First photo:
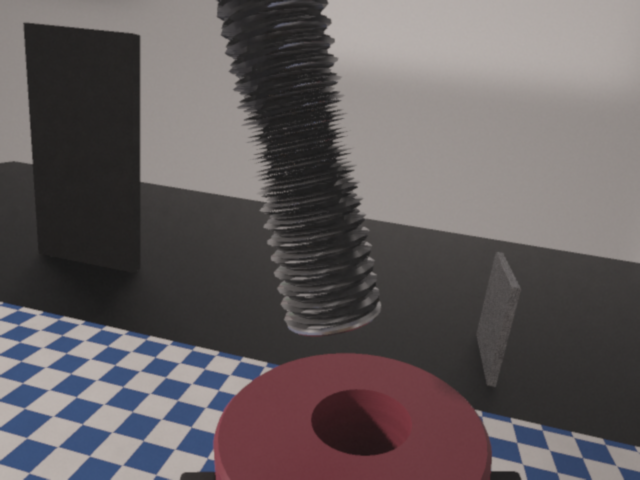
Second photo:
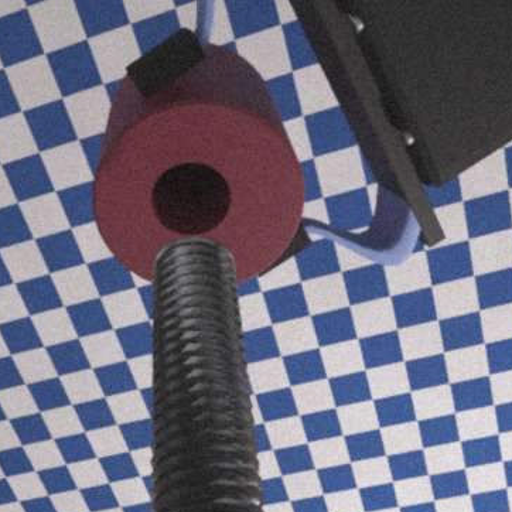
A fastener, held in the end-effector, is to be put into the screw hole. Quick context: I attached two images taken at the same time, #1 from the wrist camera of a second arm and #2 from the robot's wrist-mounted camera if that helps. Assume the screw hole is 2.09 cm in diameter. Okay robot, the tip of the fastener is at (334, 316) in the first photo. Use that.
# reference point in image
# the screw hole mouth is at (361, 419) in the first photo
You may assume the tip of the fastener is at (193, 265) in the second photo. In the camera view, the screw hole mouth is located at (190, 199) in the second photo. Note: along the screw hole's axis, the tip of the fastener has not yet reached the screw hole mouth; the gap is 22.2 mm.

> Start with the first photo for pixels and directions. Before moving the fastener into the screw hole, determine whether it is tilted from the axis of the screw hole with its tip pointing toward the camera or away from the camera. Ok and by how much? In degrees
Toward, 5 deg

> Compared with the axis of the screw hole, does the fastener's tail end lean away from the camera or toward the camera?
Away

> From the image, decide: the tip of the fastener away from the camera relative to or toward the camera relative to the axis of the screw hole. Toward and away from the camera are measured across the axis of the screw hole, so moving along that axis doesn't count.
Away

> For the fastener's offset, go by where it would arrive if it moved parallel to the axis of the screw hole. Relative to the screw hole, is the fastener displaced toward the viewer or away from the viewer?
Away from the viewer

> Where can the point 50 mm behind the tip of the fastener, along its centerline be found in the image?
(282, 58)

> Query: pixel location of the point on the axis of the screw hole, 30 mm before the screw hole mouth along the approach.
(363, 286)

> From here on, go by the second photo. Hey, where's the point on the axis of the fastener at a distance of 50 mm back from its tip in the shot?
(204, 452)

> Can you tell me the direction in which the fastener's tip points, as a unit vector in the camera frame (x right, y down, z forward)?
[-0.01, -0.70, 0.72]

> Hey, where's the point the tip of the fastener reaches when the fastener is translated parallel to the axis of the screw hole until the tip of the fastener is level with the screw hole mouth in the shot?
(191, 221)

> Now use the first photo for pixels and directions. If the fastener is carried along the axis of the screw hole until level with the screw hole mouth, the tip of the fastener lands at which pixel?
(334, 409)
